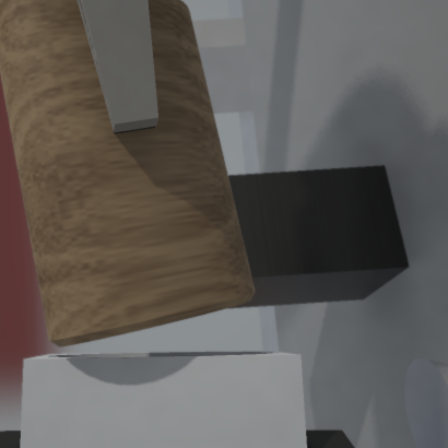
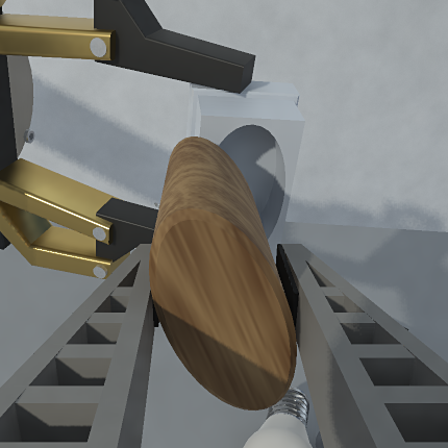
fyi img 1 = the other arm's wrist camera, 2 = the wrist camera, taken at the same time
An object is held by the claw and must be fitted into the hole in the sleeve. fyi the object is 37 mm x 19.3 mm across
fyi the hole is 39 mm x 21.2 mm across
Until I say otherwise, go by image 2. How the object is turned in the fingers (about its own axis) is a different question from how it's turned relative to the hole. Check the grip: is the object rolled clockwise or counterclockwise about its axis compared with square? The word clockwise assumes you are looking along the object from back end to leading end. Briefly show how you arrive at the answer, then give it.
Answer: Across its leading end, its midline runs from [183, 220] to [247, 195]
Square in the fingers, that would run from [180, 208] to [249, 208]
So it's rolled about 22° counterclockwise
=> counterclockwise
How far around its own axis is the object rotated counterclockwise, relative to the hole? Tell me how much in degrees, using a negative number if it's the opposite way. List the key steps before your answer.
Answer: Across its leading end, its midline runs from [183, 220] to [247, 195]
Matched to the hole, that would run from [180, 205] to [249, 210]
So it's rolled about 27° counterclockwise
=> 27
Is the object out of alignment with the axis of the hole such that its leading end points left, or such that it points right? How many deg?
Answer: right, 1°
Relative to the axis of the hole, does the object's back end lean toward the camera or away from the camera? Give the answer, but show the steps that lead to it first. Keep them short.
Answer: Leading end at [214, 208]
50 mm back along its center line: [224, 306]
If it were straight, that would be at [240, 356]
The difference has a component of 47.2 px toward the camera
At about 4.5 px/mm, that's 47.2 / 4.5 = 10.5 mm
Its back end leans asin(10.5 / 50) = 12° that way, so its leading end points away from the camera
=> toward
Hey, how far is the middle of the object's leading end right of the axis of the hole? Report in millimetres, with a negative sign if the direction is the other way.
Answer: -7.1
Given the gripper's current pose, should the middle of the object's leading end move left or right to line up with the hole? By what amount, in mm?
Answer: right, 7.1 mm
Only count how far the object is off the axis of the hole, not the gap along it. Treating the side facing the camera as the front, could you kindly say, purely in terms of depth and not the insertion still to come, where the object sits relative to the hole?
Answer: In front of it
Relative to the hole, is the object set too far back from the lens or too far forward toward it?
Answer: Too far forward toward the lens, 2.2 mm.
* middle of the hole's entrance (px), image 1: [161, 354]
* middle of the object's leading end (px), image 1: [161, 321]
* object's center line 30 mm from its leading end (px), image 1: [124, 145]
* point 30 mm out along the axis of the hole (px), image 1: [159, 187]
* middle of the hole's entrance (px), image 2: [242, 199]
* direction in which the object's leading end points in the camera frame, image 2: [0.00, -0.42, 0.91]
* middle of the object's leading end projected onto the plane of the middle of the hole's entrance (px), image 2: [213, 197]
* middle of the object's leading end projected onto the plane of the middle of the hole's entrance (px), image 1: [162, 355]
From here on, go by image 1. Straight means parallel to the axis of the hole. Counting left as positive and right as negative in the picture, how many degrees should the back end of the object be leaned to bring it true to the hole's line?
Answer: -11°
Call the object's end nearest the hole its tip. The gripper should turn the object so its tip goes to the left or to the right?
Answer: So the tip goes to the left.
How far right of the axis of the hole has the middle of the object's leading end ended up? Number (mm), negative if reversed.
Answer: 0.1
